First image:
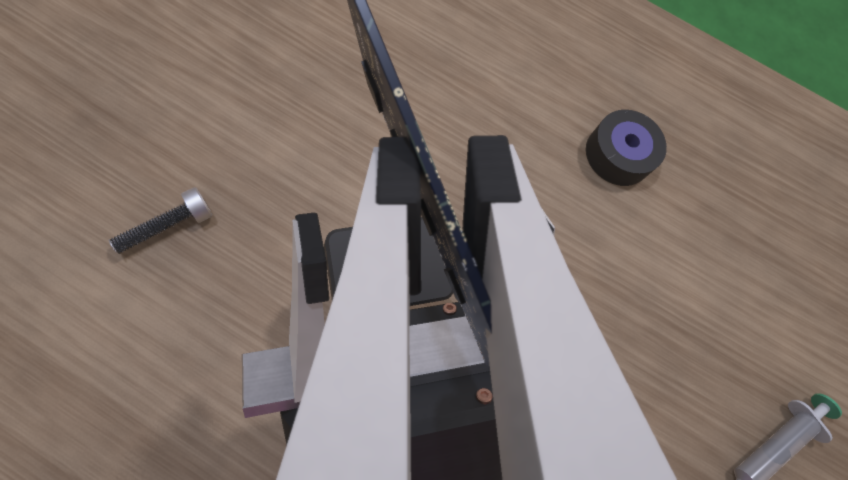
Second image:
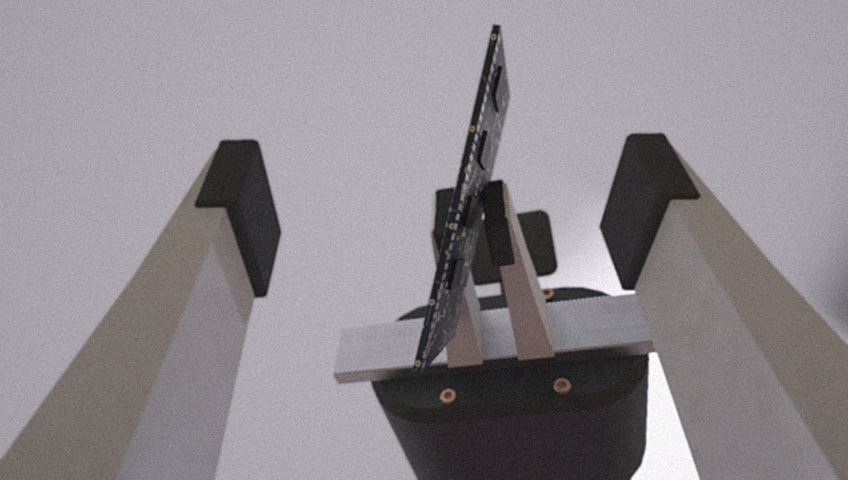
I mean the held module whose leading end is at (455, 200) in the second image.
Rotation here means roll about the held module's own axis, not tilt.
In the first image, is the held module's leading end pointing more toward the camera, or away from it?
away

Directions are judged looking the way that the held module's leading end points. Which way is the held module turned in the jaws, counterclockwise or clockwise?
counterclockwise

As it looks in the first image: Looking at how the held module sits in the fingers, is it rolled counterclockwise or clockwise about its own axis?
counterclockwise
